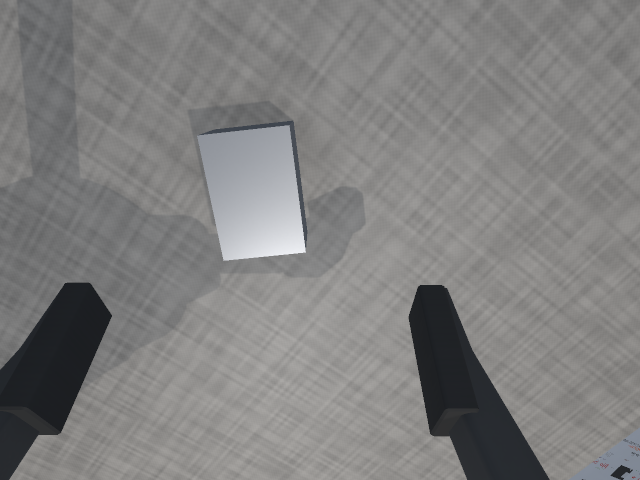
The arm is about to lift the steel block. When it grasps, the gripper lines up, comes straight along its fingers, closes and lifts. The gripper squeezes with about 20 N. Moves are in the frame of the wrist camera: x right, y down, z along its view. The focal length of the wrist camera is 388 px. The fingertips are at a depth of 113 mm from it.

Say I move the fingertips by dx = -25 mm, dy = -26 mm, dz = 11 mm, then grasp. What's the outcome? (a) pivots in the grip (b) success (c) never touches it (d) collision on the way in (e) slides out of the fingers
c

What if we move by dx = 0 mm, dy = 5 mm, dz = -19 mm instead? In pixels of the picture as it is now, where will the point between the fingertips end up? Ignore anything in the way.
(245, 335)
